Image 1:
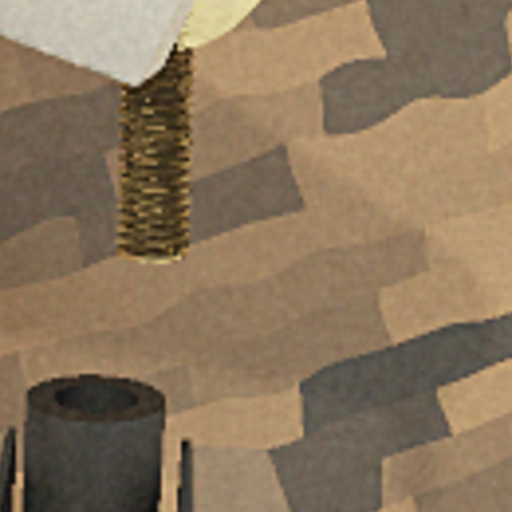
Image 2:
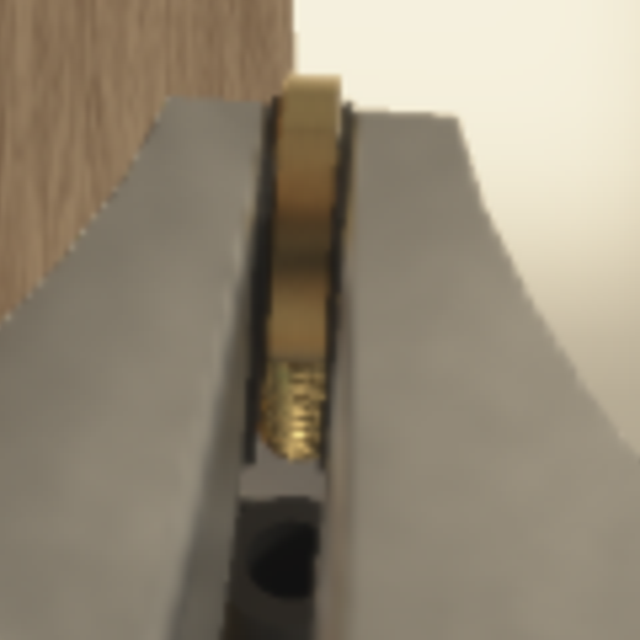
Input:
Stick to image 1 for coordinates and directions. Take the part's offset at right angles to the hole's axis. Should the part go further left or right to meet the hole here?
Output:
left

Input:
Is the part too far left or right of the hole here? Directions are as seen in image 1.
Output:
right

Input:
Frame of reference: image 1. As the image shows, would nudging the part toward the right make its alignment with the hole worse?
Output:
Yes

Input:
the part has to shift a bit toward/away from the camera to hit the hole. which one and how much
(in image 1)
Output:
toward, 0.6 mm
